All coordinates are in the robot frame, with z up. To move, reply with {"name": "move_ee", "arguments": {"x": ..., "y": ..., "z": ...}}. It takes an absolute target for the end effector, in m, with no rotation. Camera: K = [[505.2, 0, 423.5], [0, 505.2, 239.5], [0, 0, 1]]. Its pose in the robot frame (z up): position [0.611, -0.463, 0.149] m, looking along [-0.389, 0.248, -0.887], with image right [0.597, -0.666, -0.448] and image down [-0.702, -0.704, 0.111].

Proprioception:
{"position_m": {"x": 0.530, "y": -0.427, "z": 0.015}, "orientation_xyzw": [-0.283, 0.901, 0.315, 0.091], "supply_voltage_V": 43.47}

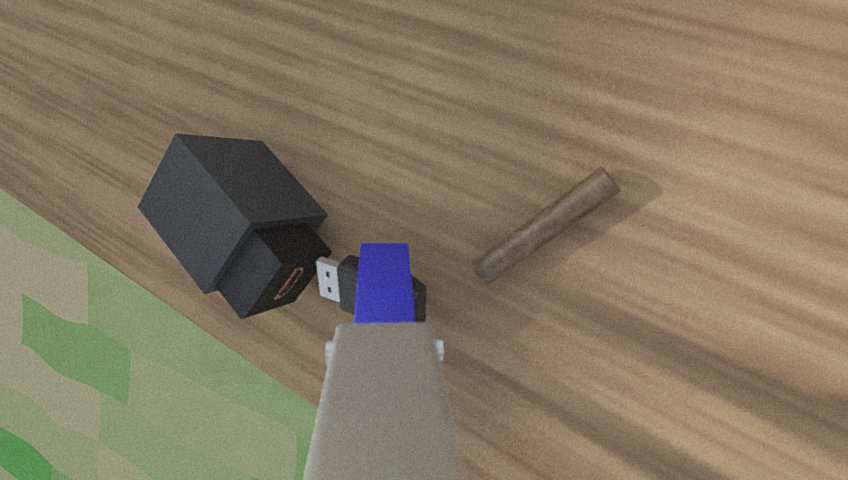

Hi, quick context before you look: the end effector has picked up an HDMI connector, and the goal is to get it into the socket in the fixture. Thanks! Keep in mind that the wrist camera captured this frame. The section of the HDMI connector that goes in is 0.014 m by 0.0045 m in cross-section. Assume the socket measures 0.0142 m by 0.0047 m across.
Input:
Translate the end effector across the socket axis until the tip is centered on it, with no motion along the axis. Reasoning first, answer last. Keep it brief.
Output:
Now at {"x": 0.530, "y": -0.427, "z": 0.015}
Move by {"x": -0.009, "y": 0.000, "z": 0.003}
x: 0.530 - 0.009 = 0.521
y: -0.427 + 0.000 = -0.427
z: 0.015 + 0.003 = 0.018
So: {"name": "move_ee", "arguments": {"x": 0.521, "y": -0.427, "z": 0.018}}
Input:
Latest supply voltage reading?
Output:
43.47 V
